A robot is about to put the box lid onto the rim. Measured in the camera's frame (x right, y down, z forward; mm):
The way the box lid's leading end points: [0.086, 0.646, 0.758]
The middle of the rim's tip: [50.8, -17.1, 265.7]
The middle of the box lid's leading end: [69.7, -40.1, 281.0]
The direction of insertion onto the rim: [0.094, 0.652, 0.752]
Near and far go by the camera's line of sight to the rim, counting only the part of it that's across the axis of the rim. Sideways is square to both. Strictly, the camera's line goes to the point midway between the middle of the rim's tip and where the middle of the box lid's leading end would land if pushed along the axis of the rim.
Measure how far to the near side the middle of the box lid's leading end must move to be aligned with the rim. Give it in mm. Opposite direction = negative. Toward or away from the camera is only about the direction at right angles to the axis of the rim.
31

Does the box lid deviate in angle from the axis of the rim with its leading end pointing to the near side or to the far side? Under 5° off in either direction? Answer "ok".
ok

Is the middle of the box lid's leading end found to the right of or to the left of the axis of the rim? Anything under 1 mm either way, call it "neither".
right
